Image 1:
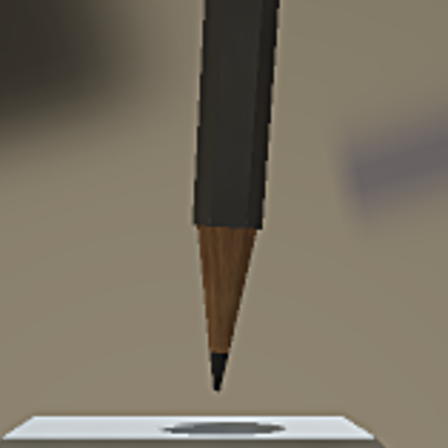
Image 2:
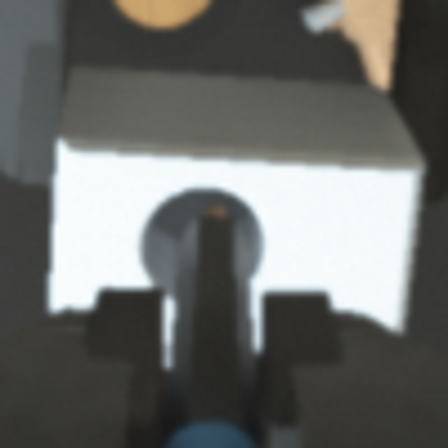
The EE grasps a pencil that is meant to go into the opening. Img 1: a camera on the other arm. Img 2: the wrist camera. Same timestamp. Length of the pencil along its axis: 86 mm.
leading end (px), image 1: (216,390)
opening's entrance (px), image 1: (220,427)
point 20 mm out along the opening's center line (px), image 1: (221,250)
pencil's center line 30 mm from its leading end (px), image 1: (235,94)
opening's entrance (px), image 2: (203,246)
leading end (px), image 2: (214,207)
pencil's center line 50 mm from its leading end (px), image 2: (212,342)
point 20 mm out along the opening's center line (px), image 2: (211,309)
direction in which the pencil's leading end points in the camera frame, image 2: [0.02, -0.26, 0.97]
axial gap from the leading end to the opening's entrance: 4.8 mm
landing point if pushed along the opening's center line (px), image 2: (212,194)
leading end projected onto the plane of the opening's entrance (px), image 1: (216,433)
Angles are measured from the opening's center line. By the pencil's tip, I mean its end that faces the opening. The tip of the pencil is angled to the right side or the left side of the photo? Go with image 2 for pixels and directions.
It is angled to the right side.
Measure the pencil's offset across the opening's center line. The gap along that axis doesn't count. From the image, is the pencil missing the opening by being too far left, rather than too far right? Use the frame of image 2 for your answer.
No
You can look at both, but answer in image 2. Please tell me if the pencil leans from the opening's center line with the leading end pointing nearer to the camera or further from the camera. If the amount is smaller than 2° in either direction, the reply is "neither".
further
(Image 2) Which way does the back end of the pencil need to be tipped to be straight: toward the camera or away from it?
The back end needs to be tipped away from the camera.
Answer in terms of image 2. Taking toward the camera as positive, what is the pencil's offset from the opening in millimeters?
6.3 mm
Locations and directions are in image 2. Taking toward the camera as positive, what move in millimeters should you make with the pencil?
-6.3 mm
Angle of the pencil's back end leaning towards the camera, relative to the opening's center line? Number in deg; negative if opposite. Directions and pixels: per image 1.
5
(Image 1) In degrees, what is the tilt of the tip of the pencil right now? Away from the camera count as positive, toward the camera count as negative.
+5°
